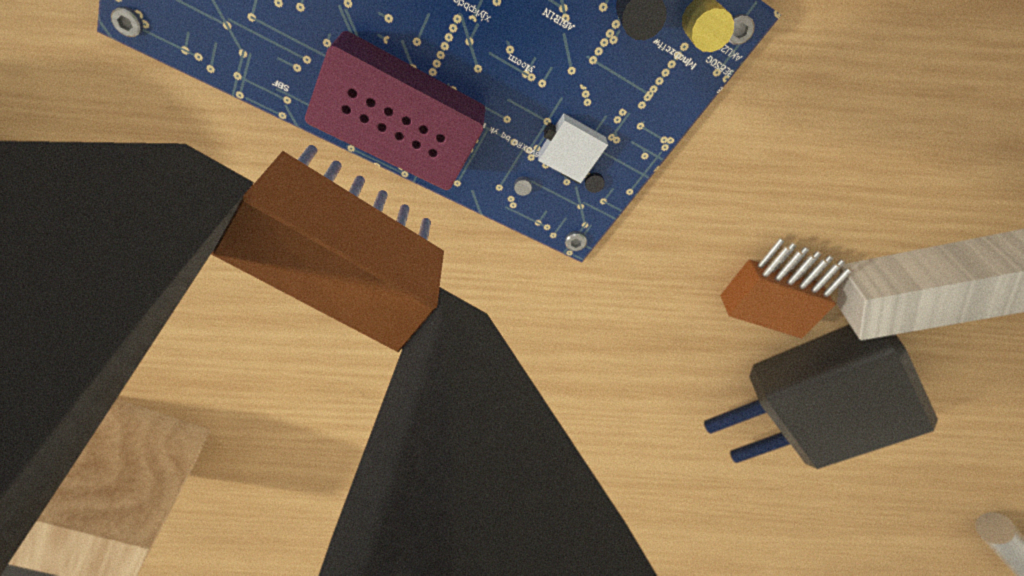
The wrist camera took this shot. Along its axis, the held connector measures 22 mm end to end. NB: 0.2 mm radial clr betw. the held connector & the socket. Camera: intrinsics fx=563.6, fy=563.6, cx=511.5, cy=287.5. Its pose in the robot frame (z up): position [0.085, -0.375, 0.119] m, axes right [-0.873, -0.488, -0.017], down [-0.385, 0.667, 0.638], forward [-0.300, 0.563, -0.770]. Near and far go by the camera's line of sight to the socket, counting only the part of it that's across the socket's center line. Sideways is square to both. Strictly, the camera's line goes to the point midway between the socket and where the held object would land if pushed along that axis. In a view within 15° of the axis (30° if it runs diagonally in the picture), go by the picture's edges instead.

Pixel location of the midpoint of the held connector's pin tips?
(365, 197)

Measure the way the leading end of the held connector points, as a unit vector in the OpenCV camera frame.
[-0.04, -0.55, 0.83]

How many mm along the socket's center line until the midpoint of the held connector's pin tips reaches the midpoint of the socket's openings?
33 mm

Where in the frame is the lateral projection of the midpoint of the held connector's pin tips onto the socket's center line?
(351, 222)

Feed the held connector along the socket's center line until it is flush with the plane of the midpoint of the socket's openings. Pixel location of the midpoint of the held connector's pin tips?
(404, 103)

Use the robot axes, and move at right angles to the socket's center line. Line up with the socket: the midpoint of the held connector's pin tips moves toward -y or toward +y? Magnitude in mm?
5 mm +y

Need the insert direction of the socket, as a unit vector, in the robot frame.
[0.00, 0.00, -1.00]

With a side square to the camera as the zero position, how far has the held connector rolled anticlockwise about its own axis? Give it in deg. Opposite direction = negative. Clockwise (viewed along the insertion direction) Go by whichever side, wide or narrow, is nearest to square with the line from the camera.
-9

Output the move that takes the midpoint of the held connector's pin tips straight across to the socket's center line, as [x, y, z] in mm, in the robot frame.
[0.2, 4.9, 0.0]

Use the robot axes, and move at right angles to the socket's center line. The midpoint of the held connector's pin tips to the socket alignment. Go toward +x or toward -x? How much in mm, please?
0 mm

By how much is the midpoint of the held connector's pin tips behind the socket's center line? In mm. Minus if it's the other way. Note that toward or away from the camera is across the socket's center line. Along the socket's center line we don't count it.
-5

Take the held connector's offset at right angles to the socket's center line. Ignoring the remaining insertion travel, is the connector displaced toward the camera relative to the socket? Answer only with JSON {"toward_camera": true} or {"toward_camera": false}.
{"toward_camera": true}

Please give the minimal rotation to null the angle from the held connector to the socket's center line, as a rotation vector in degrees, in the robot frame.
[-7, 0, 0]

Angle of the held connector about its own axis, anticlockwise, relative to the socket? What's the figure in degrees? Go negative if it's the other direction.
-9

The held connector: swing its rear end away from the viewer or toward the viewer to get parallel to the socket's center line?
away

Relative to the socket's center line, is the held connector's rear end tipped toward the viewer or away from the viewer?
toward

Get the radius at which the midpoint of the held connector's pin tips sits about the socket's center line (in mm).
5
